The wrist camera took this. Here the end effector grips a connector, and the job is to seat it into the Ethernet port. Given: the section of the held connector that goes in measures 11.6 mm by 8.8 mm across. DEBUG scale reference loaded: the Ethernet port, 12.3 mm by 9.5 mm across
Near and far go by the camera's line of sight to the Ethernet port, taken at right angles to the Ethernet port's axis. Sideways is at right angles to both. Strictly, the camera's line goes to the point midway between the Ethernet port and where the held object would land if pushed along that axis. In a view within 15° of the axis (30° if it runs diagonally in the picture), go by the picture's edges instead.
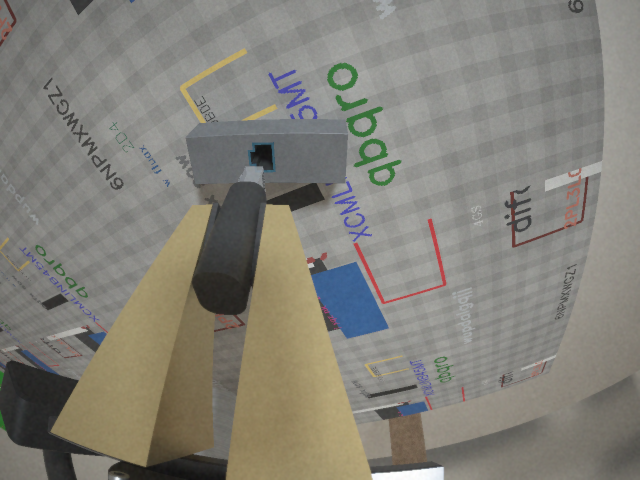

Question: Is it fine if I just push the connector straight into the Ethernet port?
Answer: Yes. It's lined up and straight, so slide it straight in.
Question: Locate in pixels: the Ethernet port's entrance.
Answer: (264, 157)
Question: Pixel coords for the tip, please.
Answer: (255, 179)
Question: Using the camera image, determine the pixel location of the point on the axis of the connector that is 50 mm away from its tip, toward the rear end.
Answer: (224, 275)
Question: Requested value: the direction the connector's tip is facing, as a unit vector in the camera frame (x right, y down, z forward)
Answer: [0.01, -0.64, 0.76]
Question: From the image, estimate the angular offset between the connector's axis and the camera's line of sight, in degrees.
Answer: 31.4°
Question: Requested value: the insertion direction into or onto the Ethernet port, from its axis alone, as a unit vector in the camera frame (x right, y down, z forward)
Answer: [0.01, -0.64, 0.77]
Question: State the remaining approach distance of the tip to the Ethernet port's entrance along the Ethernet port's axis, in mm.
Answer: 19.6 mm
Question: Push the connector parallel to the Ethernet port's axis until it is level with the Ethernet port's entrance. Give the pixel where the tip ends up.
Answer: (264, 157)
